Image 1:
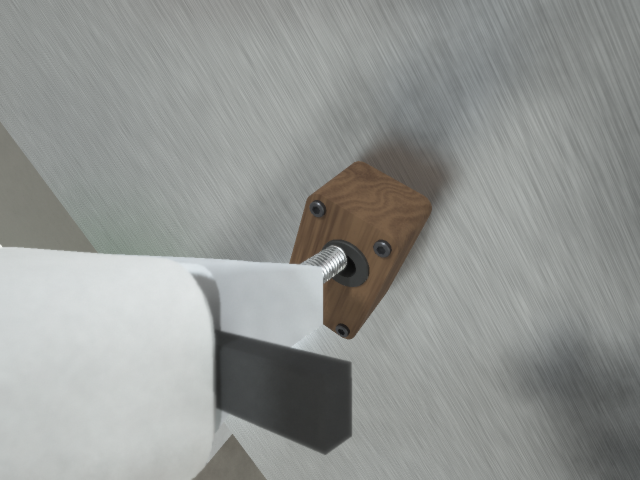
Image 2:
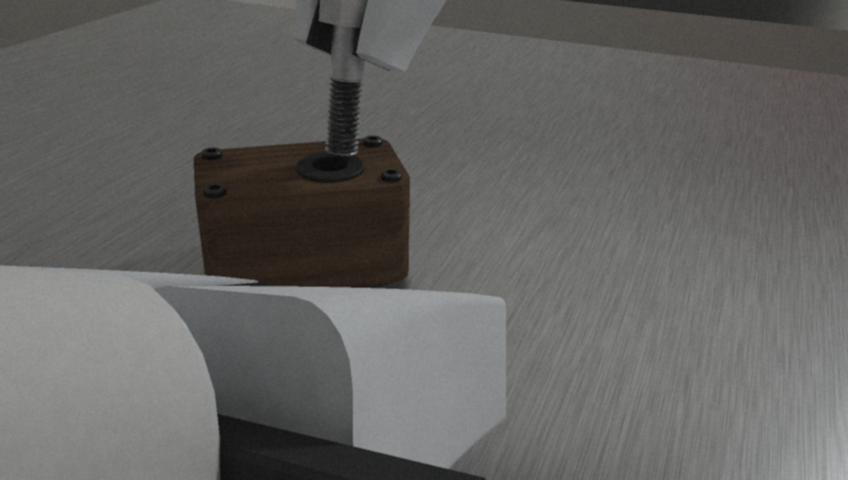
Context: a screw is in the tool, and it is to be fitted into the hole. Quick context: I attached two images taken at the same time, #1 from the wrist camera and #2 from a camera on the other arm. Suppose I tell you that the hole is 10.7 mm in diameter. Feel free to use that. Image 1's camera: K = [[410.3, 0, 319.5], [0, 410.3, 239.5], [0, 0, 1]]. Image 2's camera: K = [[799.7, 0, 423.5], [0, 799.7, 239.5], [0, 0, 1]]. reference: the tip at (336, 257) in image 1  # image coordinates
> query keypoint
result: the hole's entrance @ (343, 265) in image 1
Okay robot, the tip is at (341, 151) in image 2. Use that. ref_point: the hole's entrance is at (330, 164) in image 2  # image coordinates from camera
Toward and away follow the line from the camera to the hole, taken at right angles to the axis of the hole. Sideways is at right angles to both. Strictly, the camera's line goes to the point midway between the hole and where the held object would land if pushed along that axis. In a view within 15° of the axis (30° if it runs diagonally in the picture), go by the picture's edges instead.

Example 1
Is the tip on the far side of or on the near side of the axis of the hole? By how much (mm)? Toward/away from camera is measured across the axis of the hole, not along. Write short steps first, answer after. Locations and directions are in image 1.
Image 1: tip at (336, 257), hole at (343, 265)
Image 2: tip at (341, 151), hole at (330, 164)
Let g be the gap along the axis, d the offset away from image 1's camera, and s the offset to the right in image 1
s ≈ -3.7 mm
In image 1 it looks -0.3 mm out along the axis: 0.73 g + 0.69 d + 0.01 s = -0.3
In image 2 it looks 3.4 mm across the axis (right is positive): -0.99 d - 0.13 s = 3.4
Solving: g = 2.4 mm, d = -2.9 mm
Final answer: Near side, 2.9 mm
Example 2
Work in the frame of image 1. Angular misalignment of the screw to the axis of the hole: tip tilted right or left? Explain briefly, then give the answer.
Tip at (336, 257)
10 mm back along its center line: (319, 268)
If it were straight, that would be at (321, 272)
The difference has a component of 4.0 px left
At about 2.92 px/mm, that's 4.0 / 2.92 = 1.4 mm
Its tail end leans asin(1.4 / 10) = 8° that way, so its tip points right
Final answer: Right
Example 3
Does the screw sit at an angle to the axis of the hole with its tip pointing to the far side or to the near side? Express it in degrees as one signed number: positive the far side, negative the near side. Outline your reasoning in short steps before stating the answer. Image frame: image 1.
If it were straight, the screw would be seen about 46° from end-on
It's seen about 42° from end-on
Its tail end leans 46 - 42 = 4° to the near side, so its tip points to the far side
Final answer: 4
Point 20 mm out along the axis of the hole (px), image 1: (313, 296)
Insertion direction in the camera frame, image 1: [0.53, -0.49, 0.69]
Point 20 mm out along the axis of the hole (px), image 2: (327, 99)
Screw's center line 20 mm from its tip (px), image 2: (346, 85)
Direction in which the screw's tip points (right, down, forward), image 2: [-0.11, 0.93, 0.36]
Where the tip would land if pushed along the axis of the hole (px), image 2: (341, 159)
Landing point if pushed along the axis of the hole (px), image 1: (339, 254)
